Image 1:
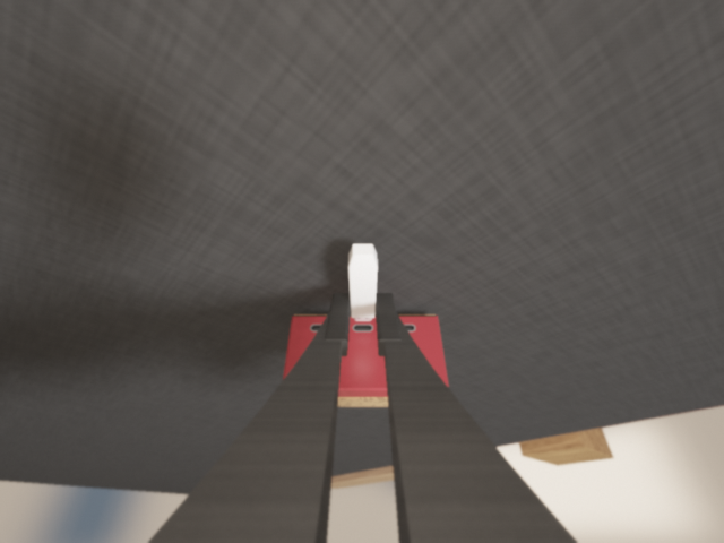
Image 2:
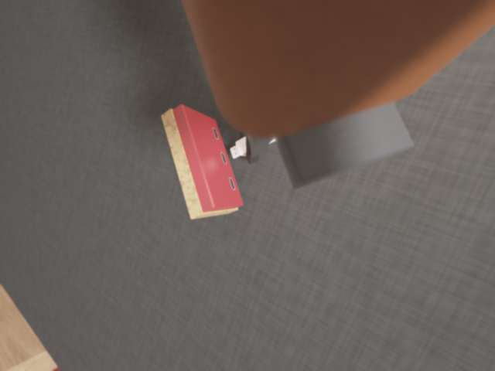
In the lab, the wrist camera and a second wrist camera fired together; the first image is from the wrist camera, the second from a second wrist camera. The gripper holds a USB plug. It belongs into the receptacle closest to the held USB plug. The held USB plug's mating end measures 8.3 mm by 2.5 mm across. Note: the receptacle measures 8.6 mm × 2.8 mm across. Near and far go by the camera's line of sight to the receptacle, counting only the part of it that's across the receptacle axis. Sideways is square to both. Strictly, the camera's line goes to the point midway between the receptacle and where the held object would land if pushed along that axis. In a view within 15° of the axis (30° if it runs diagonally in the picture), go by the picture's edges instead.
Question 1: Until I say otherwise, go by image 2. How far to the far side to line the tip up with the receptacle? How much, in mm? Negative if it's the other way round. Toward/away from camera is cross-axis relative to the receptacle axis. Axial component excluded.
-0.1

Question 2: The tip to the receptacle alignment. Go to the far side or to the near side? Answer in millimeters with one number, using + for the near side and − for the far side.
0.1

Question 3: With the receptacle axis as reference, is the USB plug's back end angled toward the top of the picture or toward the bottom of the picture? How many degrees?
0 deg

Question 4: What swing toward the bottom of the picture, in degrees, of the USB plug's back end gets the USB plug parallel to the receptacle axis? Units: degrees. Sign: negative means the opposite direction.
0
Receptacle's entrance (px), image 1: (362, 327)
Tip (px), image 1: (362, 319)
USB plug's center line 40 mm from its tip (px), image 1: (362, 265)
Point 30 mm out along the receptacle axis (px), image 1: (362, 292)
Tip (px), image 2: (232, 153)
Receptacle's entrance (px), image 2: (223, 158)
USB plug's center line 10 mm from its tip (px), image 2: (243, 147)
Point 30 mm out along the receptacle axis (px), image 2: (257, 140)
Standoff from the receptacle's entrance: 8.2 mm
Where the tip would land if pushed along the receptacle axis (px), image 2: (223, 158)
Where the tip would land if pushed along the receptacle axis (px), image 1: (362, 327)
